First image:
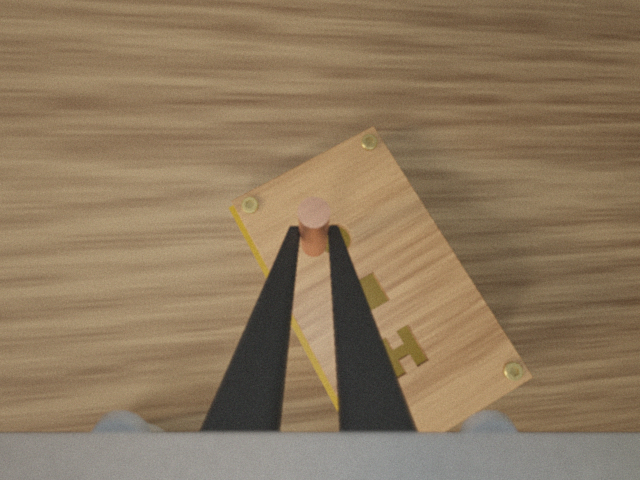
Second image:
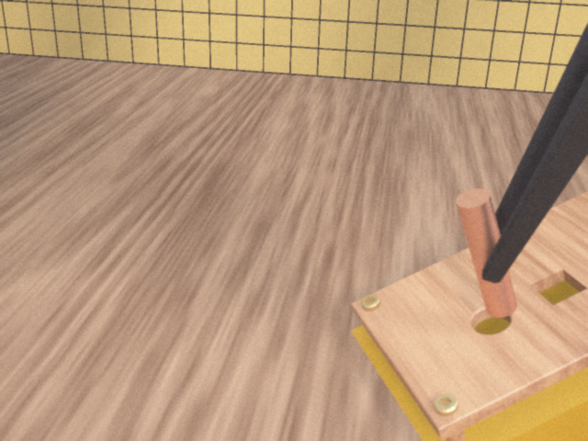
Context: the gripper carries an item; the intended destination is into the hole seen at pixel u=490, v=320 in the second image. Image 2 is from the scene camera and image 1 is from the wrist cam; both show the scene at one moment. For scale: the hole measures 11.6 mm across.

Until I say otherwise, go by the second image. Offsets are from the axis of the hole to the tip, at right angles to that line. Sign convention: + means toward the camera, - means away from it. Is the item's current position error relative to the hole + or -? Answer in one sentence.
The error is +.

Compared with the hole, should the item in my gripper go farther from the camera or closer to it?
It should go farther from the camera.

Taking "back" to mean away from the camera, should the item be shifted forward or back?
back

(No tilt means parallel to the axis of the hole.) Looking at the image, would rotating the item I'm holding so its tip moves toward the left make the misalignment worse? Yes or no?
No

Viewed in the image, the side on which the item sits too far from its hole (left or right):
Right

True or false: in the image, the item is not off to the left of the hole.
True
